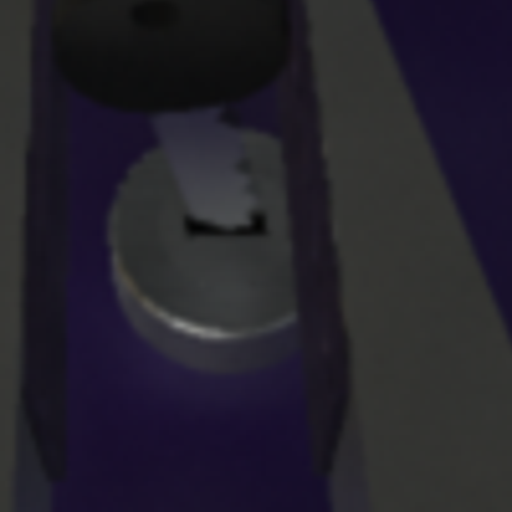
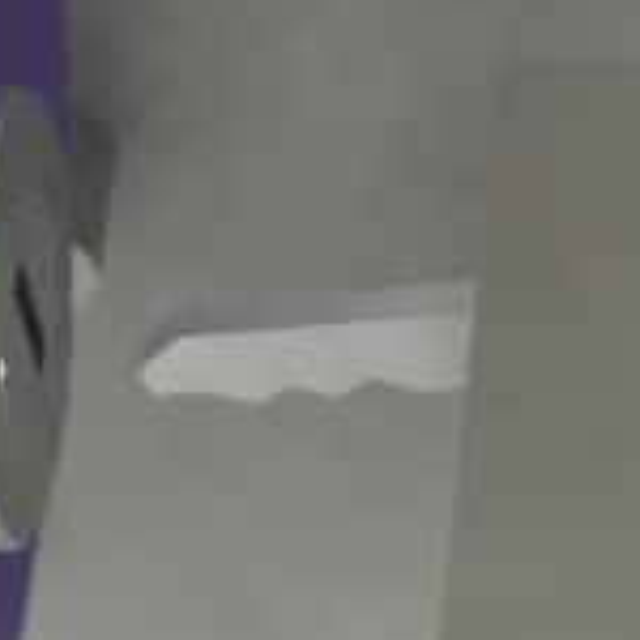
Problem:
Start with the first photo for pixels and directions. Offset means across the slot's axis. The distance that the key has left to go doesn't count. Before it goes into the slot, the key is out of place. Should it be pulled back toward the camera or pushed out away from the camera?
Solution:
Pushed out

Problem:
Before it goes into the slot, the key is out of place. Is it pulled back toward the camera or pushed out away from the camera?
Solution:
Pulled back

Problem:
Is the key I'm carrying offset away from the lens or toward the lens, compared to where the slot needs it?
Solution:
It's offset toward the lens.

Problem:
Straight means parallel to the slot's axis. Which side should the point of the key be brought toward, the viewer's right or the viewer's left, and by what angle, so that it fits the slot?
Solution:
The viewer's left, 10°

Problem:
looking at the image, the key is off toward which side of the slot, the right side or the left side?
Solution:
the right side

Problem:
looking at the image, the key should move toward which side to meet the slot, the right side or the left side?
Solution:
the left side
